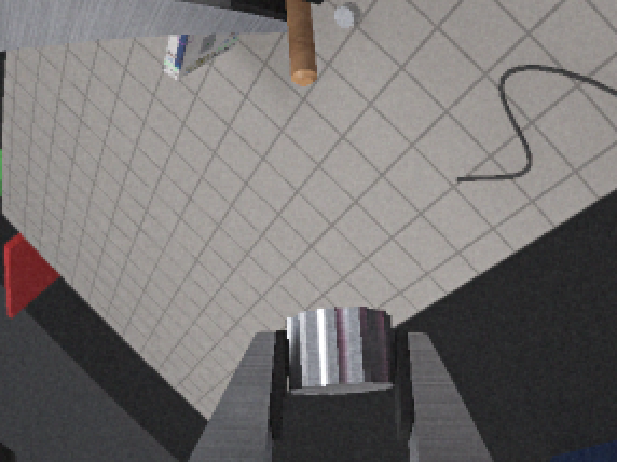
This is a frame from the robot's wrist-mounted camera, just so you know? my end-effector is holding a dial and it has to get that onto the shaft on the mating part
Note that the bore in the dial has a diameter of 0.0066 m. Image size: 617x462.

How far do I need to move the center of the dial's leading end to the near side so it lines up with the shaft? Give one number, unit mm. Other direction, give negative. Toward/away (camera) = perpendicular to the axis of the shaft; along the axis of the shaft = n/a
1.3

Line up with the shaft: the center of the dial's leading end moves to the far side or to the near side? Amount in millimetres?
Near side, 1.3 mm

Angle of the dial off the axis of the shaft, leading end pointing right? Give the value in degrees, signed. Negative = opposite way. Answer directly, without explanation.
1

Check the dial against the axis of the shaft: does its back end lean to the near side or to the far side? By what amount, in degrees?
0°

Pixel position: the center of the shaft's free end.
[304, 81]

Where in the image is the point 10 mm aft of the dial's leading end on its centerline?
[341, 367]

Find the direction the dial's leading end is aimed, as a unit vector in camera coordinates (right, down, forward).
[-0.05, -0.98, 0.19]

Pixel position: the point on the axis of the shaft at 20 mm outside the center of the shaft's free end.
[310, 155]

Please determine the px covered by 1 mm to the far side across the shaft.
2.4

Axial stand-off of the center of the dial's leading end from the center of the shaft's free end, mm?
56.9 mm

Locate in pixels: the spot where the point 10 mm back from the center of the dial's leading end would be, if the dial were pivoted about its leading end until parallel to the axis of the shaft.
[342, 367]

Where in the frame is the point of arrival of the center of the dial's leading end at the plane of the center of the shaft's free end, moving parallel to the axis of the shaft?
[317, 83]

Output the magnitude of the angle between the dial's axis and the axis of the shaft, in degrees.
1°
